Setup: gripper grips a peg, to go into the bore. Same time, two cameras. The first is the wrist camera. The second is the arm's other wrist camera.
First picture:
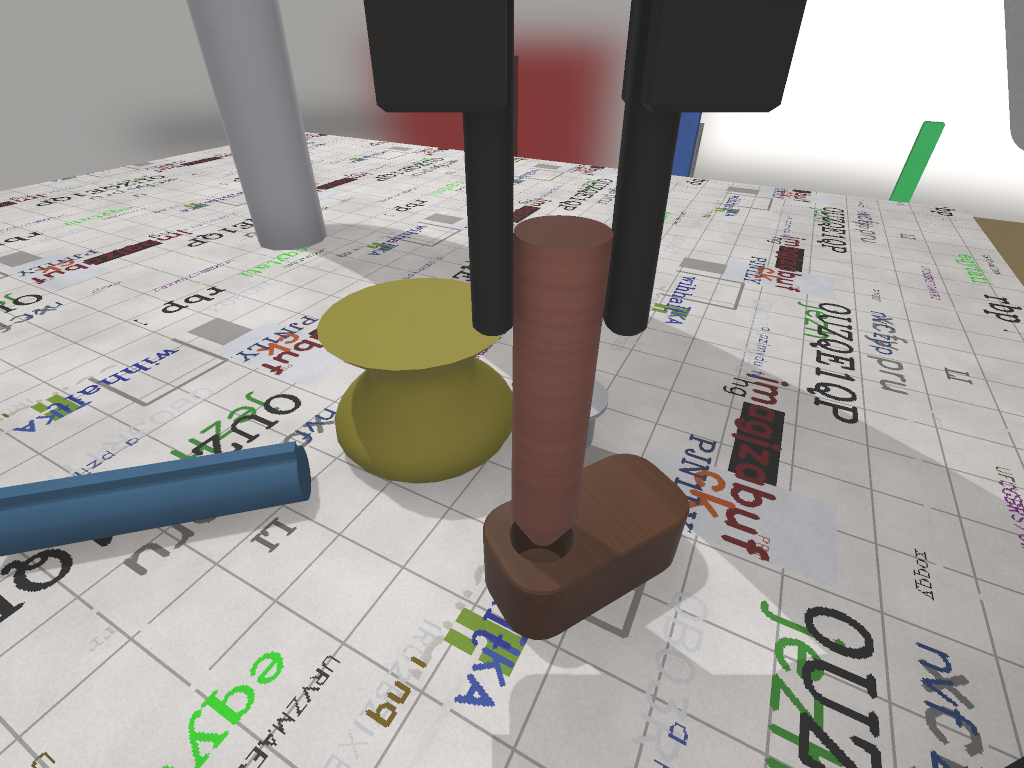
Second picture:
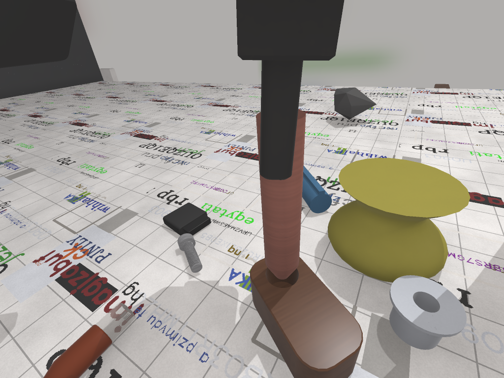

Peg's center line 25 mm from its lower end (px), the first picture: (546, 473)
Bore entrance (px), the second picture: (282, 273)
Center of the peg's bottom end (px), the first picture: (542, 534)
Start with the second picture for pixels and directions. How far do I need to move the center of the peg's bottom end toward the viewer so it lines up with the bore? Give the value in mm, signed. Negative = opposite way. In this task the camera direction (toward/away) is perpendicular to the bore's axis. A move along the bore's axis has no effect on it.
-0.2
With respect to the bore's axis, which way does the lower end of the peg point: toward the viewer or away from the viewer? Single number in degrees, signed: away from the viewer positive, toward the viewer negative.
0
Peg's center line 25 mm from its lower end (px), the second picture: (281, 240)
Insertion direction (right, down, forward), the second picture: [0.07, 0.85, 0.53]
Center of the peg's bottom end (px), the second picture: (282, 273)
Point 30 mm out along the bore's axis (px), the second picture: (281, 233)
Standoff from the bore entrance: 0.2 mm
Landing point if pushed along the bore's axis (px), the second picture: (282, 273)
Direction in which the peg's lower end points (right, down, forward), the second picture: [0.07, 0.84, 0.53]
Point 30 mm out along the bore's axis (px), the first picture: (546, 459)
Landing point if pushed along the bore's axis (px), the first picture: (542, 534)
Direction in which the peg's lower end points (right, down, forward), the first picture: [-0.01, 0.81, 0.59]
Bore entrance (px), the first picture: (541, 534)
